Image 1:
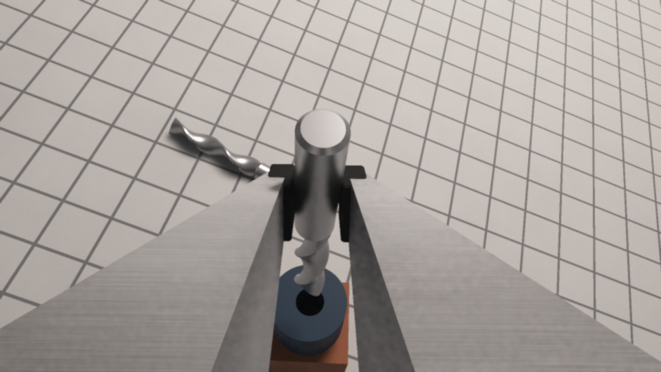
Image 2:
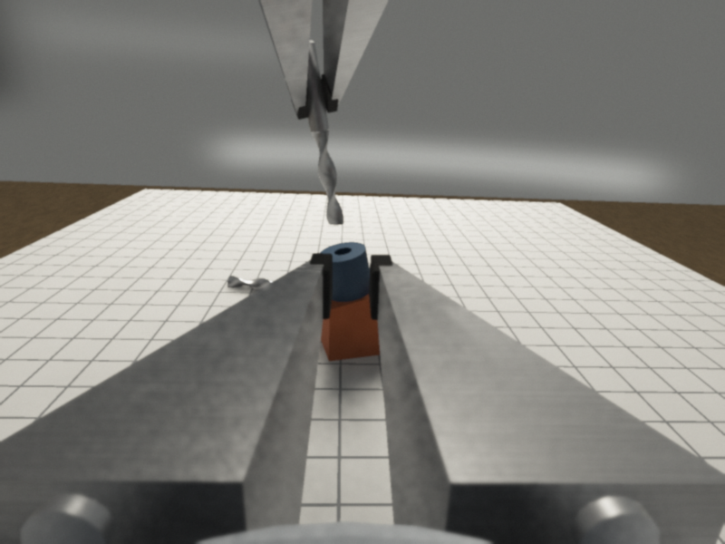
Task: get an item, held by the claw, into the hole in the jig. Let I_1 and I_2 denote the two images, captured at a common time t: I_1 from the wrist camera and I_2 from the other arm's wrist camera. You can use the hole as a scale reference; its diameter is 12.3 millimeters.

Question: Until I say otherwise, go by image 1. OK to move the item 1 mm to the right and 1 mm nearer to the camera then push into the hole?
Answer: Yes. It's already straight, so go ahead.
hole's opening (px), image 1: [310, 301]
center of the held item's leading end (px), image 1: [308, 284]
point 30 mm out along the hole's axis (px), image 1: [310, 278]
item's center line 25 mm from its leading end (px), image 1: [310, 263]
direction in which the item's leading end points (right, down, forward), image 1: [-0.06, 0.47, 0.88]
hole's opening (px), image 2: [342, 251]
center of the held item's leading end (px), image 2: [336, 223]
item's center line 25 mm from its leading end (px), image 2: [329, 187]
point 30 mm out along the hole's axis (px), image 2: [334, 209]
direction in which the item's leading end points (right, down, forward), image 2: [0.14, 0.89, 0.44]
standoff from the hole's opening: 20 mm
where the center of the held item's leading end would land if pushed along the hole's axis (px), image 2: [341, 251]
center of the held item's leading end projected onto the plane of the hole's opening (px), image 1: [308, 299]

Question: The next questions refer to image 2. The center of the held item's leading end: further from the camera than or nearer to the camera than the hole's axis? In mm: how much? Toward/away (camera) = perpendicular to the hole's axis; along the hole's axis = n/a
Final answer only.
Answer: 1 mm further

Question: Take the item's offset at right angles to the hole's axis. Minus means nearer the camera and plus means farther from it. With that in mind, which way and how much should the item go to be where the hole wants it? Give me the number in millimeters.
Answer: -1 mm

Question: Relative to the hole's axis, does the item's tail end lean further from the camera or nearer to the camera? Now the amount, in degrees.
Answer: 1 degree nearer
